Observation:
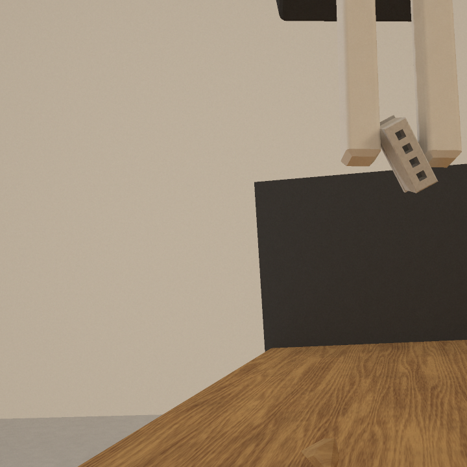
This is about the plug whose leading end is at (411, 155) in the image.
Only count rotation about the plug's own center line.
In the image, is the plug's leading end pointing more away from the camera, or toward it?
toward
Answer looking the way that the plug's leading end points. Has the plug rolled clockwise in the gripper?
yes
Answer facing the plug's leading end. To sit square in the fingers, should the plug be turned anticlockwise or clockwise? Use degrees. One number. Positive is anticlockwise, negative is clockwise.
-29
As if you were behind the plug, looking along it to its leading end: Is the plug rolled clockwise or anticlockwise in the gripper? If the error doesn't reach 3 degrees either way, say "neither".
clockwise
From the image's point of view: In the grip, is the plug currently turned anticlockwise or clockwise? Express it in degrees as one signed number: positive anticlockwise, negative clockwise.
29
